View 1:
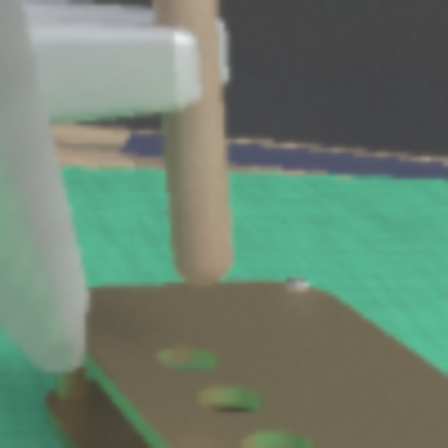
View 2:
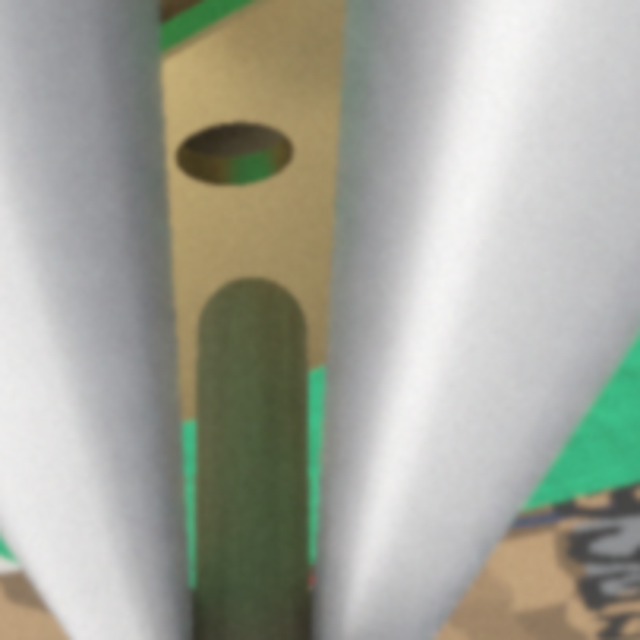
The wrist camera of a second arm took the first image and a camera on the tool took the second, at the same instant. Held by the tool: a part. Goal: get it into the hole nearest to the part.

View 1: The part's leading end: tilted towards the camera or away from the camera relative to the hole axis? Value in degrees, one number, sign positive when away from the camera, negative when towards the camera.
1

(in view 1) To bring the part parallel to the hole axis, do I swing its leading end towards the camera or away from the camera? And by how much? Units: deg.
towards, 1°

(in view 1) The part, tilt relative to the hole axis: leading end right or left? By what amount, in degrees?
right, 8°

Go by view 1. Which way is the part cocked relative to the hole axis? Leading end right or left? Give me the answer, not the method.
right

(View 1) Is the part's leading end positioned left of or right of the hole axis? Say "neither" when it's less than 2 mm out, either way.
neither

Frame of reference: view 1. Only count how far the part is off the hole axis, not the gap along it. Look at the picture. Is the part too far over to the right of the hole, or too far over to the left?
right
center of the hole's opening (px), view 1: (189, 358)
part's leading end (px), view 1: (204, 284)
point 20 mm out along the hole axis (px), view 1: (200, 222)
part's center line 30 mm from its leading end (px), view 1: (189, 73)
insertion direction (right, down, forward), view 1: [-0.09, 0.95, 0.30]
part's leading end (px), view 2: (252, 287)
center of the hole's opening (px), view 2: (234, 155)
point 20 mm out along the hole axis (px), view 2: (251, 389)
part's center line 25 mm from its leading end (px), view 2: (252, 577)
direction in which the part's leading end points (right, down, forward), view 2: [0.00, -0.91, 0.41]
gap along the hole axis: 11.0 mm
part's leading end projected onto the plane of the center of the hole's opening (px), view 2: (242, 161)
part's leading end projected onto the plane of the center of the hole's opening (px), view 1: (198, 358)

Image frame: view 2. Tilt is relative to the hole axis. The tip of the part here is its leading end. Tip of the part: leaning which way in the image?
Right

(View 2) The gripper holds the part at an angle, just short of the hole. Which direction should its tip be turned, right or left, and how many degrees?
Left, 4 degrees
